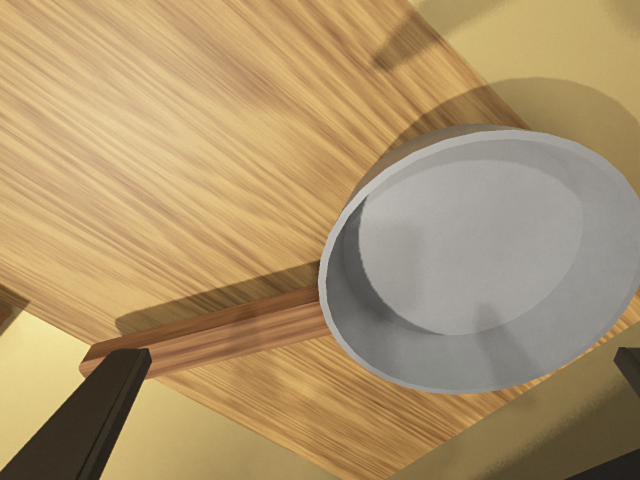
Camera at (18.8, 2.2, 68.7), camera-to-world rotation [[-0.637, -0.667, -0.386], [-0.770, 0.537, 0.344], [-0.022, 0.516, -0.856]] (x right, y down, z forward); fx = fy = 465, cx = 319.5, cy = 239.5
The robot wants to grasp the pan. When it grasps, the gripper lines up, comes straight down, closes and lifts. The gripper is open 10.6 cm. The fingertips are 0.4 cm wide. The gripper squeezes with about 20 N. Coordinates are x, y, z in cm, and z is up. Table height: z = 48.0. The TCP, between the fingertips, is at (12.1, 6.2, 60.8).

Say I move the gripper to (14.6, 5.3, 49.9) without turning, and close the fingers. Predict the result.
The fingers miss it, and close on air.

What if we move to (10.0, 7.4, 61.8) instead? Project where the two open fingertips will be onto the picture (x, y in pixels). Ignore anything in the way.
(172, 453) and (620, 455)

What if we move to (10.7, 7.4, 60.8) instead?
(163, 408) and (587, 409)

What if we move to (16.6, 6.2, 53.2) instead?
(122, 111) and (440, 106)

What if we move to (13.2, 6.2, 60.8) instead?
(112, 325) and (594, 323)
